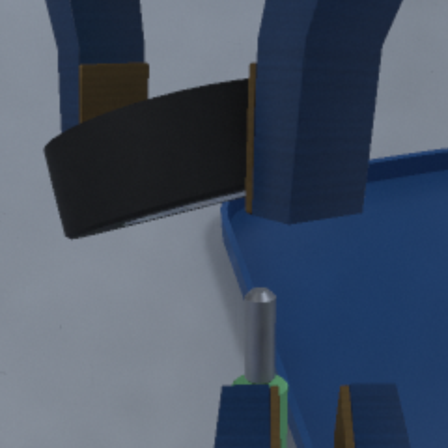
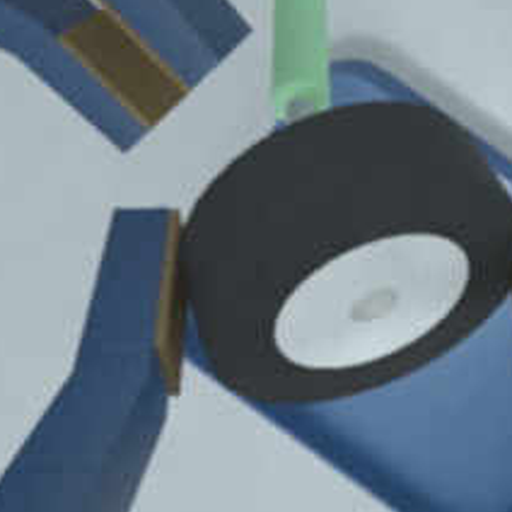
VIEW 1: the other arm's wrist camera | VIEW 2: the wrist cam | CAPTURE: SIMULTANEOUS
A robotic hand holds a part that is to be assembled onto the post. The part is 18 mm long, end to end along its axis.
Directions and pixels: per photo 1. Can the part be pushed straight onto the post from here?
No. Tilt the part's rear end 13 degrees right and 13 degrees towards the camera, pivoting on its leading end. Move the part 11.8 mm right and 2.4 mm away from the camera. Then guide it straight on.
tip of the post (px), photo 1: x=260, y=289
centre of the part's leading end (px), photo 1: x=200, y=204
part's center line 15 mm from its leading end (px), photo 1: x=182, y=130
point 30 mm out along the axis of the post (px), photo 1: x=261, y=144
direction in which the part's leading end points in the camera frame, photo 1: [0.23, 0.94, 0.24]
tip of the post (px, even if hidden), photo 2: x=300, y=181
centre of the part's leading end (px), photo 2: x=333, y=223
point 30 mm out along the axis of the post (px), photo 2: x=301, y=316
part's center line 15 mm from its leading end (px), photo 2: x=367, y=291
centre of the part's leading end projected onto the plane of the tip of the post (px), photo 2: x=330, y=143
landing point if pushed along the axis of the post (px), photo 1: x=202, y=294

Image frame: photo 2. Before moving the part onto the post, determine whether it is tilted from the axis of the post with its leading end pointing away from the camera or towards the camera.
away

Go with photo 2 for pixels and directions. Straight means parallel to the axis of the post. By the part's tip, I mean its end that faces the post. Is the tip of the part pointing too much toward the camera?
No
